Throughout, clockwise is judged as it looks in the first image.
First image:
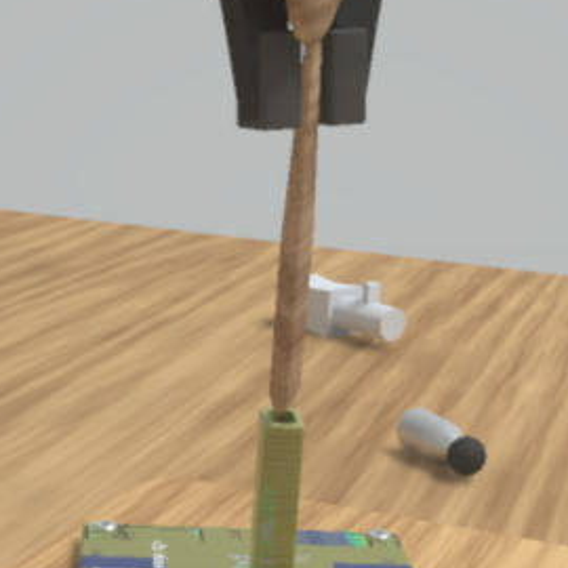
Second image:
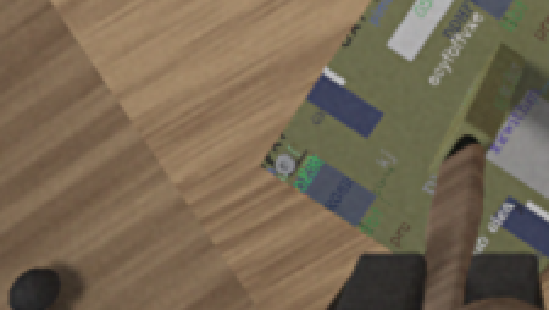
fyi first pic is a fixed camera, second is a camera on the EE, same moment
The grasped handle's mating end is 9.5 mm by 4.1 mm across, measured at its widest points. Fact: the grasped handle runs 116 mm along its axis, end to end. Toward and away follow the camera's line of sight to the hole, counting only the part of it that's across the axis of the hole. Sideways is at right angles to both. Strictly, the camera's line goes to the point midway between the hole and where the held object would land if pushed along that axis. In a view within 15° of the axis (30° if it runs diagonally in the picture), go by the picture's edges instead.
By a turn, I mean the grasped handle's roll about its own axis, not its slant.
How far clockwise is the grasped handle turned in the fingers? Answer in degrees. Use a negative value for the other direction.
-29.3
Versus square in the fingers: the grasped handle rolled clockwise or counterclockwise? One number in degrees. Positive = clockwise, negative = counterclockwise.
-29.3
